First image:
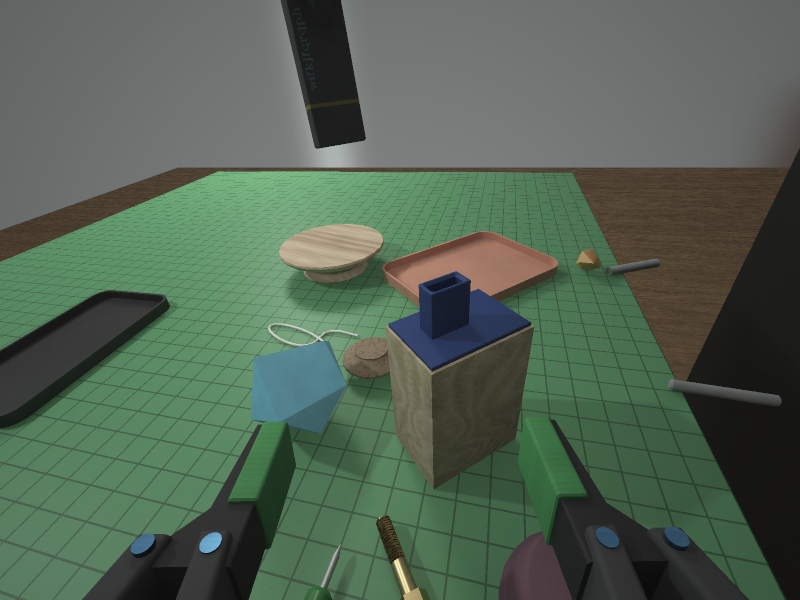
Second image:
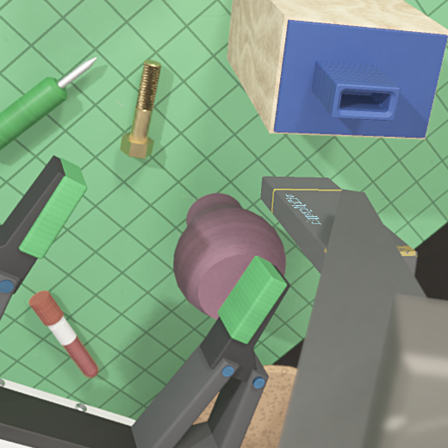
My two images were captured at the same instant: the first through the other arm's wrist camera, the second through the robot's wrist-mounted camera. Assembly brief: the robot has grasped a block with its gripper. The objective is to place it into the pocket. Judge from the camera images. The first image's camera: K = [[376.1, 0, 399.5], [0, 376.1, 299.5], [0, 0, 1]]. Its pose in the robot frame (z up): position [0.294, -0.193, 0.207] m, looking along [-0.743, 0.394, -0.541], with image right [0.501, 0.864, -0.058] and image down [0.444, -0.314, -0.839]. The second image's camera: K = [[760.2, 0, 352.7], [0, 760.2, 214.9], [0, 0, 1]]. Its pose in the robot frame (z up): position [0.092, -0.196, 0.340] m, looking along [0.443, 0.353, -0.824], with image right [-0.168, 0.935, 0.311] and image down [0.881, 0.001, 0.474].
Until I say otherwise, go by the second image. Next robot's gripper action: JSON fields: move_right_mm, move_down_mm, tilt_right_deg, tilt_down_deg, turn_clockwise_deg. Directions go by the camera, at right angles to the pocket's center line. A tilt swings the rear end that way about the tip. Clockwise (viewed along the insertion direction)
{"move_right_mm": 41.1, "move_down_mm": 8.5, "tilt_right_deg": -2, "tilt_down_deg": 11, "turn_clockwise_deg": 0}
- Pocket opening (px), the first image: (444, 282)
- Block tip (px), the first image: (340, 144)
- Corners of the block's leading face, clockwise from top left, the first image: (316, 148), (321, 148), (364, 140), (359, 141)
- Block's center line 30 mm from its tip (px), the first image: (318, 38)
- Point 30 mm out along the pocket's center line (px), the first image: (445, 221)
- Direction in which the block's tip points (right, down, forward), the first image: [0.16, 0.91, 0.39]
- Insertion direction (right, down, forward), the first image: [0.06, 0.84, 0.54]
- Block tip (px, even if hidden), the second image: (294, 188)
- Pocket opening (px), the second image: (366, 103)
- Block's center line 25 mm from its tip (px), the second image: (326, 220)
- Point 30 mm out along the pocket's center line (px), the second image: (399, 138)
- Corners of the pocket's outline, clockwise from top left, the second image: (343, 92), (392, 95), (389, 114), (340, 111)
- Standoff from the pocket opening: 66.6 mm
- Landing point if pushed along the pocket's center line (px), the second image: (241, 92)
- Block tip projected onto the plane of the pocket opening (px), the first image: (363, 309)
